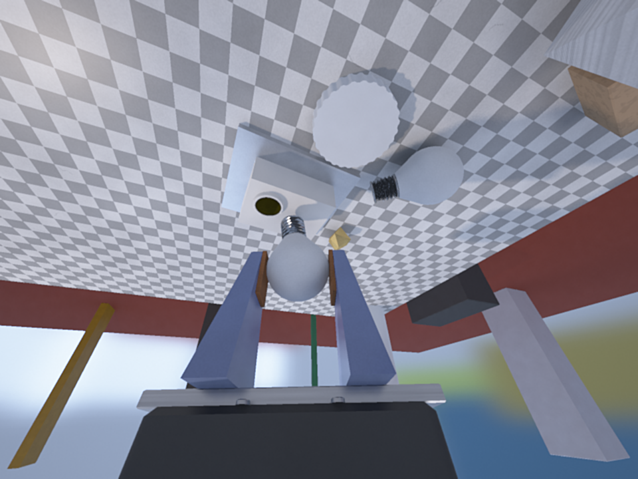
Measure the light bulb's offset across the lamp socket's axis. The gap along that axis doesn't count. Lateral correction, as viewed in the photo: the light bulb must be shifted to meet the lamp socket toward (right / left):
Left
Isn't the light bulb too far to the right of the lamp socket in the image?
Yes
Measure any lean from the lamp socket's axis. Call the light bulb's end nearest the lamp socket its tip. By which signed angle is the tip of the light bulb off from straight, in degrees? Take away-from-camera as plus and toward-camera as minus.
+2°
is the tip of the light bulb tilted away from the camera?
yes
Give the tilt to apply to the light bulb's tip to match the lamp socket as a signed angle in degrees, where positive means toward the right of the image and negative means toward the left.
+7°
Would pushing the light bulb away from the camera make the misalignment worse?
Yes
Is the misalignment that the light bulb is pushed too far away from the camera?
Yes
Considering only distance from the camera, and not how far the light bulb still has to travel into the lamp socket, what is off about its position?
It is too far from the camera
